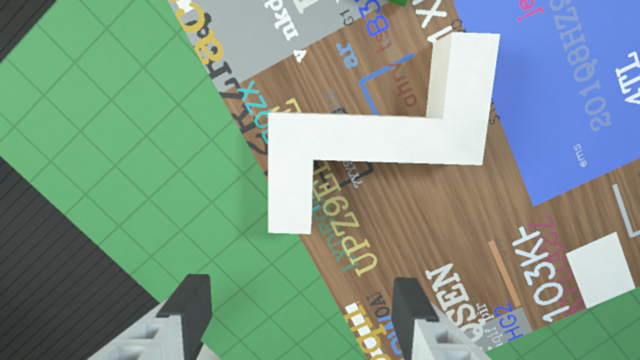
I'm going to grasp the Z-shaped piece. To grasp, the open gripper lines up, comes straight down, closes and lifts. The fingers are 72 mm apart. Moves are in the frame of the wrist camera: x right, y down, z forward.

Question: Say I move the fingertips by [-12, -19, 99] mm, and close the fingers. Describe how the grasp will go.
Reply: It's held firmly, and lifts cleanly.
